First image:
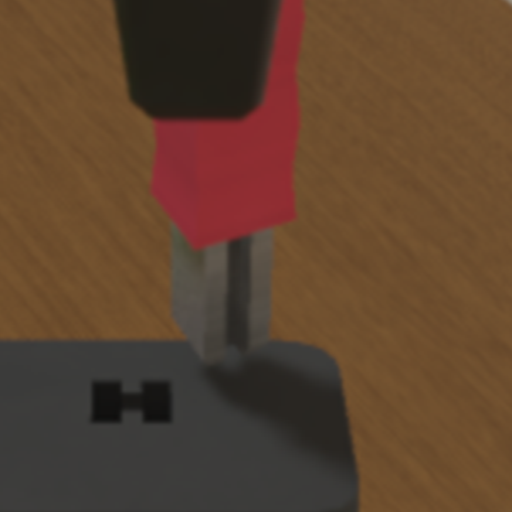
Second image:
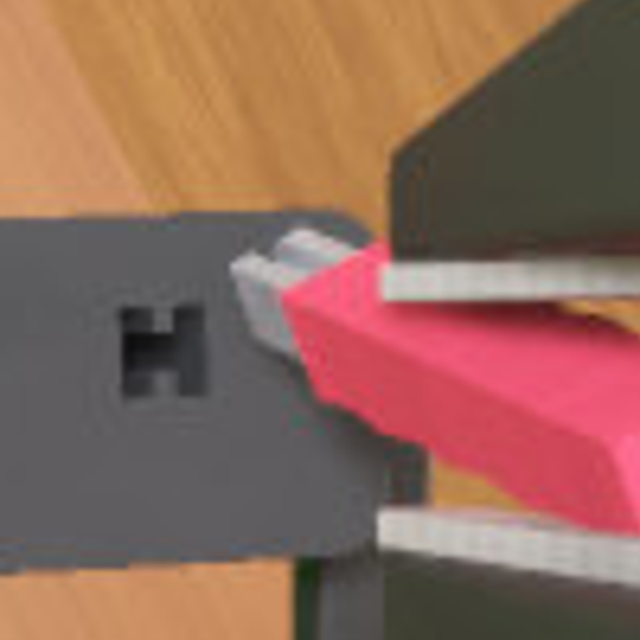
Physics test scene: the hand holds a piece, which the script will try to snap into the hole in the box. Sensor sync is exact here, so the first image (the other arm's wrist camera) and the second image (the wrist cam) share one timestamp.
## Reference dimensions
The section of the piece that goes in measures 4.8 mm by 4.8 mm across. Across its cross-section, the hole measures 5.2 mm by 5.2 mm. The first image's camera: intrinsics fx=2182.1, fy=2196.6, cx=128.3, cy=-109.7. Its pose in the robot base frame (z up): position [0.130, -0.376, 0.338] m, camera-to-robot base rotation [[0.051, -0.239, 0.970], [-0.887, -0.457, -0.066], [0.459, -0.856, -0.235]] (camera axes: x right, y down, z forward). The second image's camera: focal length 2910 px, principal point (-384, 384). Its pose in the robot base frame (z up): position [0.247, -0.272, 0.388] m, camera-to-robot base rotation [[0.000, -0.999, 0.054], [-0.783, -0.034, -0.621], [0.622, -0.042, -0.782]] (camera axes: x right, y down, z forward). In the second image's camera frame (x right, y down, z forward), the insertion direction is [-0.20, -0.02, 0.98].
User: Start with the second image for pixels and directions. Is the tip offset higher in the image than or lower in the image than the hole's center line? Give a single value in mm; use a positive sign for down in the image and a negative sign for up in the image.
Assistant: -4

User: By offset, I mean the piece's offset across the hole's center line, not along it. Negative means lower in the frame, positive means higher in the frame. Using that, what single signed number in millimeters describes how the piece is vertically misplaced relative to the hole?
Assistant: +4 mm

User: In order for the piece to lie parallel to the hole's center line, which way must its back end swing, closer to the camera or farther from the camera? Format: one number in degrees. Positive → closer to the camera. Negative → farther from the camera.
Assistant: 0.0

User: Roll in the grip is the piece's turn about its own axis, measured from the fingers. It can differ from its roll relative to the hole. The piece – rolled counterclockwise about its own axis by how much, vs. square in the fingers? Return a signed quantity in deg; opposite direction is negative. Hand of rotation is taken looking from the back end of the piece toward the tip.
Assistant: 27.5

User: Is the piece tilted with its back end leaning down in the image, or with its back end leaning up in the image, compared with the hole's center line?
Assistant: down

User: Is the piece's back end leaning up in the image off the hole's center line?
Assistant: no

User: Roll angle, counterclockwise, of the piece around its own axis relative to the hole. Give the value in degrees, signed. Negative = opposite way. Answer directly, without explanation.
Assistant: 24.8

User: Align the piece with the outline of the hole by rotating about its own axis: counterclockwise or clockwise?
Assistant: clockwise

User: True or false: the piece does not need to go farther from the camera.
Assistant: True
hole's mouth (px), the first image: (131, 402)
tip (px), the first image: (219, 340)
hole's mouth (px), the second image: (163, 351)
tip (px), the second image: (271, 279)
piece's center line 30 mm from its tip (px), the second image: (532, 396)
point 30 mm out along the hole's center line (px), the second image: (404, 355)
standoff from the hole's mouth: 2 mm
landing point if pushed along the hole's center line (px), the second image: (256, 280)
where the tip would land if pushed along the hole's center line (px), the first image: (219, 370)
